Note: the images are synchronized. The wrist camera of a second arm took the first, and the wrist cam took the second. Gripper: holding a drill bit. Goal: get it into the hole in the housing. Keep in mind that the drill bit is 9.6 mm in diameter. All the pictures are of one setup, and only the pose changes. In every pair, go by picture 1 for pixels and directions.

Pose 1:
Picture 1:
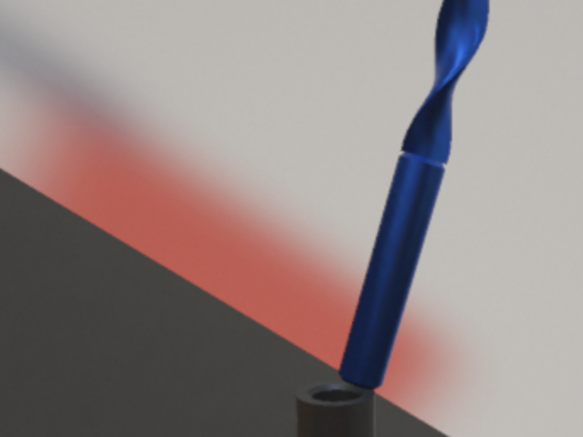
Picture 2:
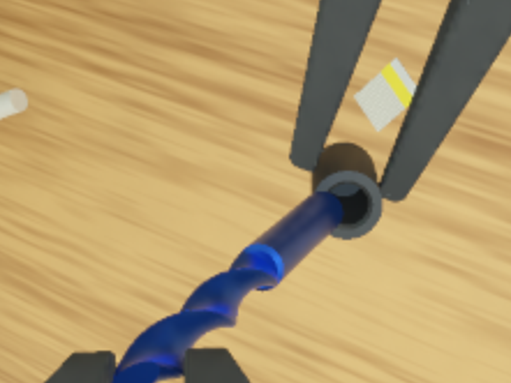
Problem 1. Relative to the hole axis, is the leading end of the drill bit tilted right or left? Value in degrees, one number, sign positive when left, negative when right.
16
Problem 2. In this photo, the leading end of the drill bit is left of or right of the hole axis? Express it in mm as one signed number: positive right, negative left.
4.9
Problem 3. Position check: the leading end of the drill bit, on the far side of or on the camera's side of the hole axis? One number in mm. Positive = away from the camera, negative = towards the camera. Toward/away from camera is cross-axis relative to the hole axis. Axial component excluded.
2.5
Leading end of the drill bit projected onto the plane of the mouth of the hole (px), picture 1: (359, 388)

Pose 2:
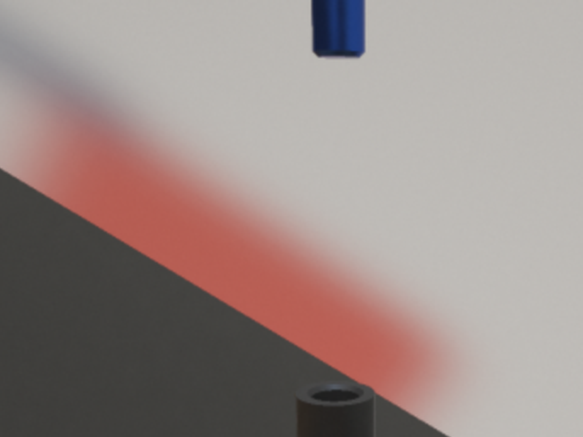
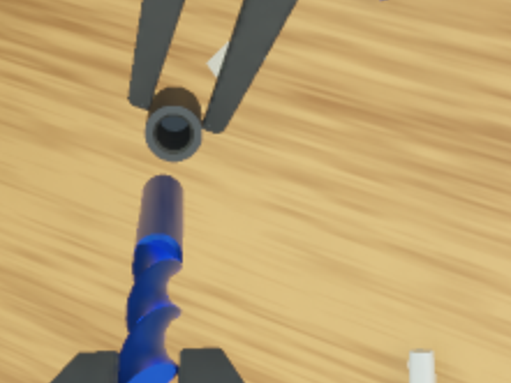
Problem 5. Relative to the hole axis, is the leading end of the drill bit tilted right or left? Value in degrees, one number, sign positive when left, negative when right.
0
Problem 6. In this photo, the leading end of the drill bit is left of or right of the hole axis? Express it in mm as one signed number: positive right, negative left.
1.6
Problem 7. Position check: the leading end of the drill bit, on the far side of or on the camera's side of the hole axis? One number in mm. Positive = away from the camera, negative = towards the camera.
0.0
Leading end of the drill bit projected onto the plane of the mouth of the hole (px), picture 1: (343, 392)
